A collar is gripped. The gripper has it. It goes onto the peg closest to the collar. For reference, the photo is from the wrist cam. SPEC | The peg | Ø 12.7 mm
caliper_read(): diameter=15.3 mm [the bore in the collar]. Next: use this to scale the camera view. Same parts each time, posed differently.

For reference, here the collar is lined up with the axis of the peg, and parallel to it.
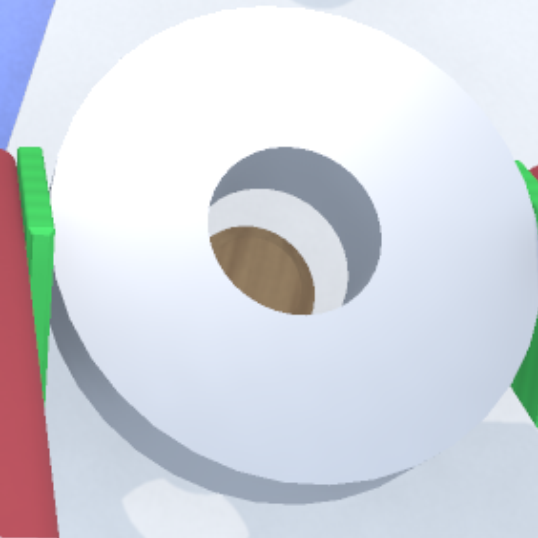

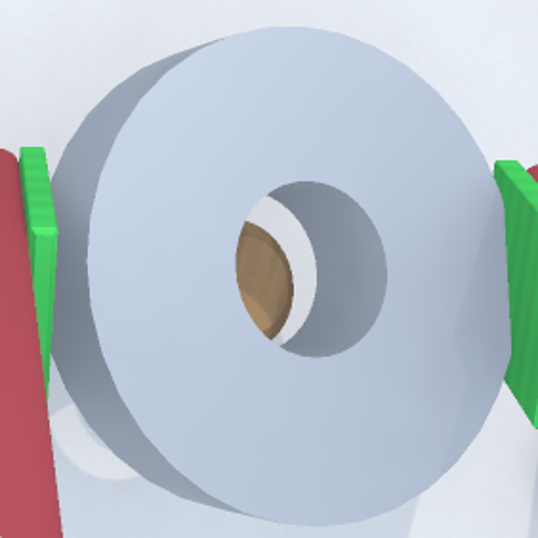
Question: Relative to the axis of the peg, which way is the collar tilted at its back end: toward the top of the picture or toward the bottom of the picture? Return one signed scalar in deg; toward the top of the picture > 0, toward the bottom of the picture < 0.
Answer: 0
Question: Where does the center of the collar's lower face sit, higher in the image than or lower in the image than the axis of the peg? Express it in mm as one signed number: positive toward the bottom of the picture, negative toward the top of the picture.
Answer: -1.3
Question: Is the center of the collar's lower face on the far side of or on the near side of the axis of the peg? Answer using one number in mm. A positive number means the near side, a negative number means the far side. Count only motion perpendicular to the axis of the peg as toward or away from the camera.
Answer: 1.0
